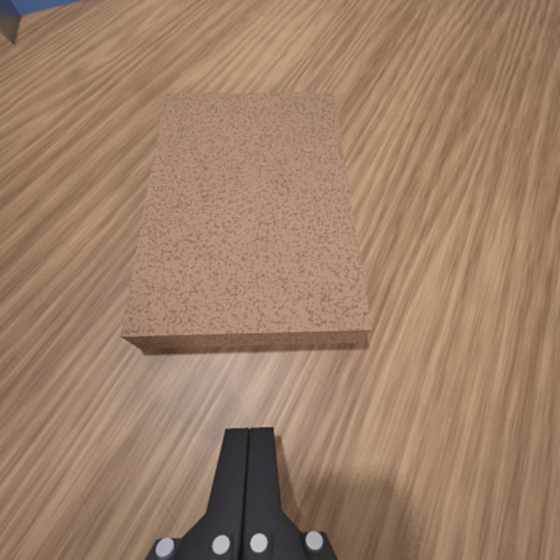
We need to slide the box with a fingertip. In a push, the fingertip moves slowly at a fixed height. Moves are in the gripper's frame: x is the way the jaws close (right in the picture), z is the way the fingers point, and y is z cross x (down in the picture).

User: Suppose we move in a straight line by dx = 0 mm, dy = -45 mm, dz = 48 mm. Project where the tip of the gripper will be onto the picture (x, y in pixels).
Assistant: (251, 296)

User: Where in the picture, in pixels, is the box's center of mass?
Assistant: (250, 202)

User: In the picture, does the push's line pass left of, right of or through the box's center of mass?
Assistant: Through it

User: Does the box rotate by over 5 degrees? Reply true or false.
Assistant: false
